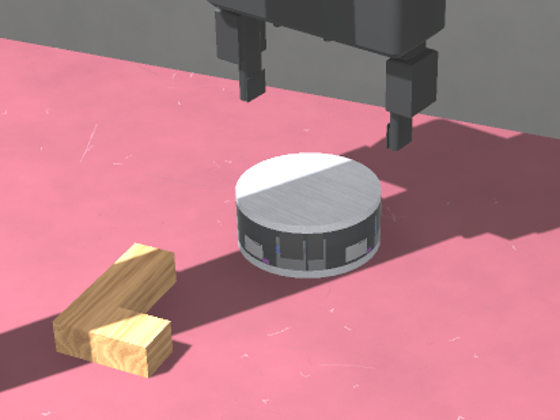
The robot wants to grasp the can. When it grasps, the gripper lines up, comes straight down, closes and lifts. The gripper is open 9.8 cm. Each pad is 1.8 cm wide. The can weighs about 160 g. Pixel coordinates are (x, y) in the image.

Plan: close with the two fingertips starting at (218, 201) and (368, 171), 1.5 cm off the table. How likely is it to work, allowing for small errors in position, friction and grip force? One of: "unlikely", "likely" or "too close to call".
unlikely
